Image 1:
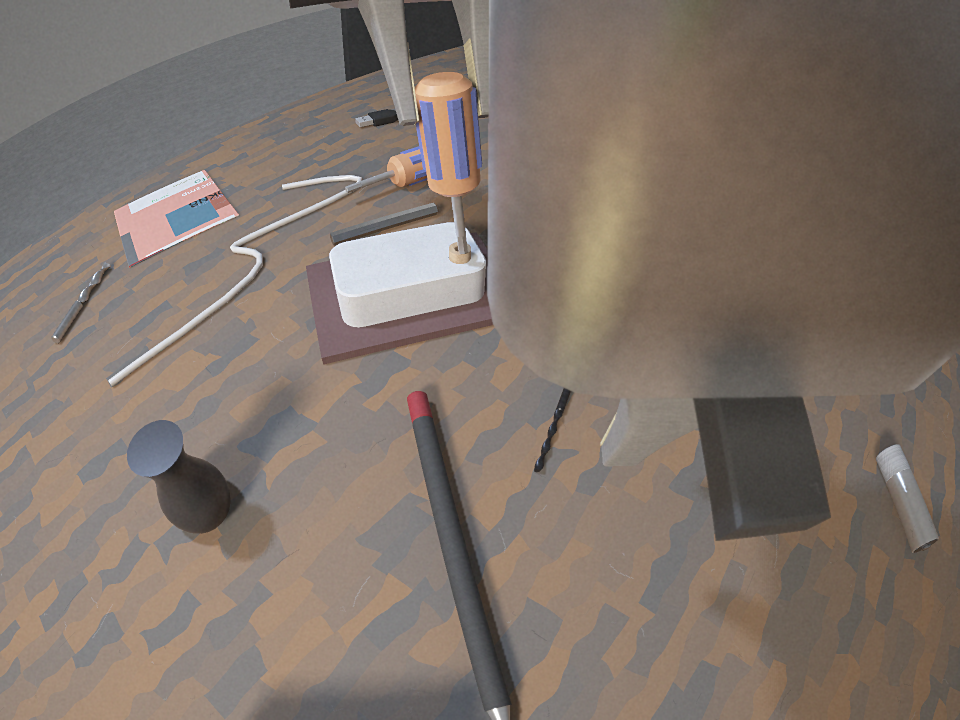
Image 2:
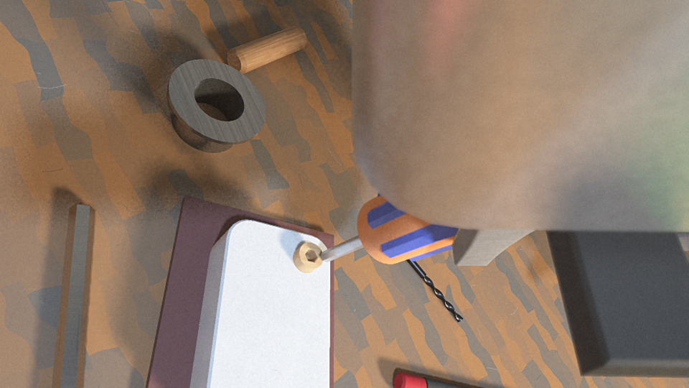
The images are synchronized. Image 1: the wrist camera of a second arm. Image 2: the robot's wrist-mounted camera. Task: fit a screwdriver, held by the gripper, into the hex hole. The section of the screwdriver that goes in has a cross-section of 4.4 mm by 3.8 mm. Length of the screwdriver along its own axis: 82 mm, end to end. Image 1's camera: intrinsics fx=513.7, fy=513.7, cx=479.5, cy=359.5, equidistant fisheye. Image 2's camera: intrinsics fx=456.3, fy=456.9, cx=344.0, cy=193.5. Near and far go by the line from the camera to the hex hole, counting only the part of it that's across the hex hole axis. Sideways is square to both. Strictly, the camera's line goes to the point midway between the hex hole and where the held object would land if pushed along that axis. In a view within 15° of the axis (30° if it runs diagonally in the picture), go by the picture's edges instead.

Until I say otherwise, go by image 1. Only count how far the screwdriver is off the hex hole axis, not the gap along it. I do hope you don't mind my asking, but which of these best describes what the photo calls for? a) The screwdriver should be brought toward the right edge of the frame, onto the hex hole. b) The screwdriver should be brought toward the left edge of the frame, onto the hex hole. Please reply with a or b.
b
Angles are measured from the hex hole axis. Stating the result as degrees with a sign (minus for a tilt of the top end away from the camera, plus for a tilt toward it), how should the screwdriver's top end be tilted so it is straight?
-2°
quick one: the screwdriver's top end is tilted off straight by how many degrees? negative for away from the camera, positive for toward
+2°
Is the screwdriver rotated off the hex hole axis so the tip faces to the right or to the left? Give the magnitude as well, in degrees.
right, 7 degrees
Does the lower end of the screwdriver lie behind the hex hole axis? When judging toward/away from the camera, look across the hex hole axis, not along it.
no
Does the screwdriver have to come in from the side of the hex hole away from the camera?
No
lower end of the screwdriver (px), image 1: (463, 251)
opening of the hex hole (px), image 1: (460, 248)
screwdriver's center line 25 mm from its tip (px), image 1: (457, 205)
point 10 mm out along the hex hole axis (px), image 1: (460, 230)
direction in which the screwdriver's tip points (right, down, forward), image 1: [0.07, 0.63, 0.77]
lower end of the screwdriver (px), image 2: (324, 256)
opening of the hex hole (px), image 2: (311, 255)
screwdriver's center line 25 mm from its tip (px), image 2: (362, 240)
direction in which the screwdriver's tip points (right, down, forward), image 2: [-0.54, 0.33, 0.78]
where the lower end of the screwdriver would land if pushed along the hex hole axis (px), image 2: (322, 258)
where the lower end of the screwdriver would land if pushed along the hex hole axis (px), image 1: (463, 254)
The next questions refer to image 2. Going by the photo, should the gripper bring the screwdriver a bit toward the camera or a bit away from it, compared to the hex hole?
A bit toward the camera, 3.6 mm.
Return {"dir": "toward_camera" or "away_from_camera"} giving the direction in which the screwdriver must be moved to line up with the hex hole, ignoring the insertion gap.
{"dir": "toward_camera"}
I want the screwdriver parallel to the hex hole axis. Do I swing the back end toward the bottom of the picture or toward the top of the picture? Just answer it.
up
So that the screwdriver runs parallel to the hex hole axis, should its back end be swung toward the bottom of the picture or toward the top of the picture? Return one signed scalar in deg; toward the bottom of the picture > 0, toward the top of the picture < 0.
-5
